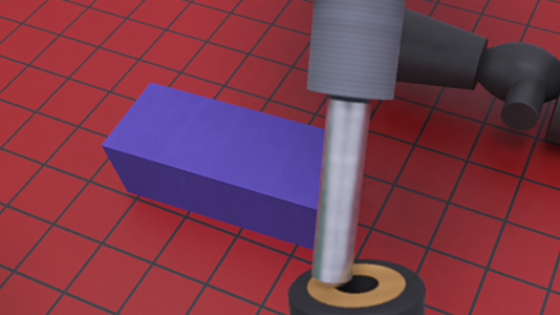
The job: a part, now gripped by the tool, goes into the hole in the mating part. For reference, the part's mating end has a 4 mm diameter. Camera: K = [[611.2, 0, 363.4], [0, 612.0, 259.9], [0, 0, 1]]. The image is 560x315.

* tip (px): [330, 281]
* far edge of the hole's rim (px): [355, 274]
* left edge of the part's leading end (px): [316, 280]
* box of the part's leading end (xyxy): [316, 276, 344, 286]
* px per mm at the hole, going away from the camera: 4.3
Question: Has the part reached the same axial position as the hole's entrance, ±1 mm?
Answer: yes
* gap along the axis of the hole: 0.6 mm
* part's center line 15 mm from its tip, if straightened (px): [321, 128]
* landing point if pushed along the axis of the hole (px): [331, 286]
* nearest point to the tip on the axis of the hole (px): [356, 278]
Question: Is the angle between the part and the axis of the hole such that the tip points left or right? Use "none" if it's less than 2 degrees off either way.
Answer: left
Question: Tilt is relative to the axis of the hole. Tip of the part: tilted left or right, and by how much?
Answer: Left by 9°
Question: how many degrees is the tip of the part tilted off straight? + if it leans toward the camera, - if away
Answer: +4°
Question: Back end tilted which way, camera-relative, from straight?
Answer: Away from the camera.
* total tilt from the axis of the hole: 10 degrees
